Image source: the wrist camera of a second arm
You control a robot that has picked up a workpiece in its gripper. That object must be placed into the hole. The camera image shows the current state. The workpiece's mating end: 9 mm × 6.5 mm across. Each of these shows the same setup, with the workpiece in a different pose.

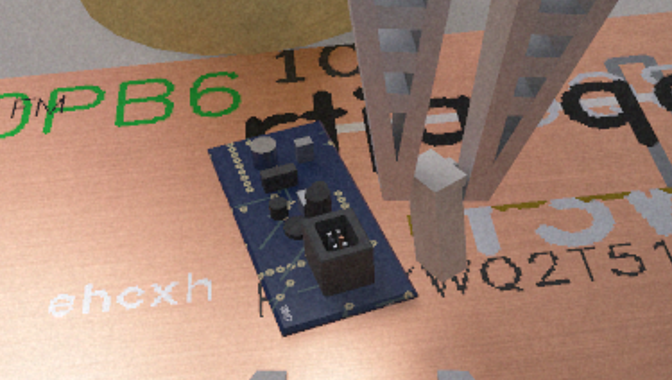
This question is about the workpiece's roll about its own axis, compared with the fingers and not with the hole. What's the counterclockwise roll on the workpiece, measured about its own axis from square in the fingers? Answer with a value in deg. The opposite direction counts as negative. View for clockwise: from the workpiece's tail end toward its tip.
+27
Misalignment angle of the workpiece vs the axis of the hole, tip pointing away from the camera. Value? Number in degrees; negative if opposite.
-1
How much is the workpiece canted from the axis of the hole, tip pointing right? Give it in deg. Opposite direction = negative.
+5
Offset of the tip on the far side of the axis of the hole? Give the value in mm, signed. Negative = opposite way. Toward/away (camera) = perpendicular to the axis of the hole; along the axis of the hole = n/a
-10.6
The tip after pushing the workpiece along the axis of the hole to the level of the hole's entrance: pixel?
(441, 266)
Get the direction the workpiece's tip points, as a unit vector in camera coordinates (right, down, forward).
[0.14, 0.65, 0.75]
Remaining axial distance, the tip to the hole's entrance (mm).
0.6 mm

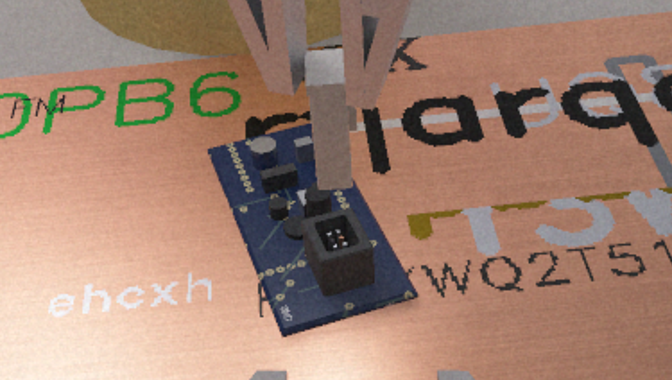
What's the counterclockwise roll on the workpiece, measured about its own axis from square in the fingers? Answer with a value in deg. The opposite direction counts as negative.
+20
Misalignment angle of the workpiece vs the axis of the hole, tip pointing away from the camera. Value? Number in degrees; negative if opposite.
0
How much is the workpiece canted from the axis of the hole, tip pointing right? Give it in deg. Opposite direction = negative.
0
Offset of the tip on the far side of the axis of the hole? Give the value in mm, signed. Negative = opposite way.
-2.9
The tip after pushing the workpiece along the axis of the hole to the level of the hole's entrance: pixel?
(340, 242)
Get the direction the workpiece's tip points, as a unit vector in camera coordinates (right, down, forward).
[0.05, 0.64, 0.77]
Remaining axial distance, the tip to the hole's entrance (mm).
17.4 mm

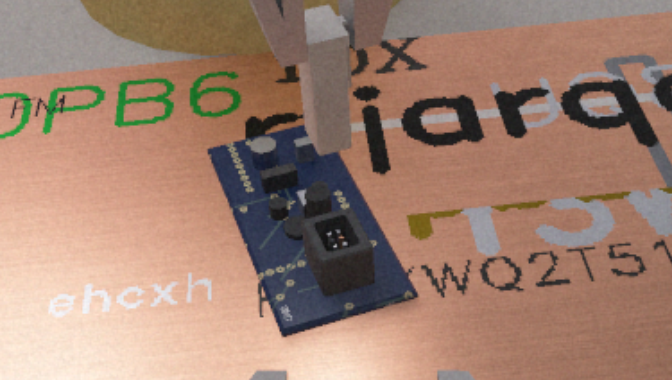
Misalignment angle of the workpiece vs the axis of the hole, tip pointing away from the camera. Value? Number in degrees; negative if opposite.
0
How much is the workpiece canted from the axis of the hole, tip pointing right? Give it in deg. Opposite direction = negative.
0
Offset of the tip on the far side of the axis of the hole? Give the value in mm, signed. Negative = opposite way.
0.0
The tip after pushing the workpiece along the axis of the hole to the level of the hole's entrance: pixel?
(336, 233)
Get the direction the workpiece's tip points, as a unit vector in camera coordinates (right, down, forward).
[0.05, 0.64, 0.77]
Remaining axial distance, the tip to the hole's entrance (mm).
23.5 mm
